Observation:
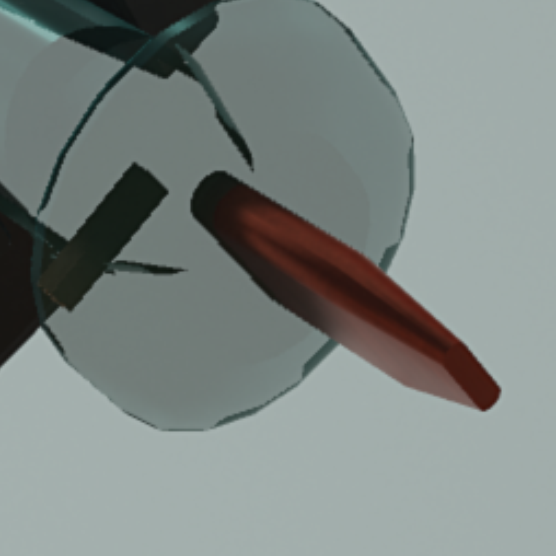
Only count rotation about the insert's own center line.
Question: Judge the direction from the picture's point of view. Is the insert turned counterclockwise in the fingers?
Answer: yes
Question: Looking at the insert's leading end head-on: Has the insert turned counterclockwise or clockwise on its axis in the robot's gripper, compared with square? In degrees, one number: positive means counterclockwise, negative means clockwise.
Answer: +10
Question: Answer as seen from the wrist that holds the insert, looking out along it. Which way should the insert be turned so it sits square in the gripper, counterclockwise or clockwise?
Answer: counterclockwise
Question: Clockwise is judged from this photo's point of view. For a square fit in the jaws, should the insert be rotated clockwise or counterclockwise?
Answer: clockwise
